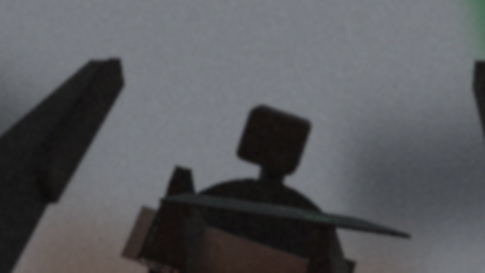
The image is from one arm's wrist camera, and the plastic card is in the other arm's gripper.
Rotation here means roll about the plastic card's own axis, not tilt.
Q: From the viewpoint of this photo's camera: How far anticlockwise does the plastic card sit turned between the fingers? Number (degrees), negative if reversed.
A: 10
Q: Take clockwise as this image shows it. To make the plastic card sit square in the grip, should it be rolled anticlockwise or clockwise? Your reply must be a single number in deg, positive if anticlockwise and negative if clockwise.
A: -10
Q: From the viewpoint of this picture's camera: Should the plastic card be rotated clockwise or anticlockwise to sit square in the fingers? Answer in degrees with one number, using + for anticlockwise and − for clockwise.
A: -10
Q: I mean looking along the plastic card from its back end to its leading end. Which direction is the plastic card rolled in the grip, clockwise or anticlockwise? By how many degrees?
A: clockwise, 10°
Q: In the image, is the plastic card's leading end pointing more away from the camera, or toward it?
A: toward
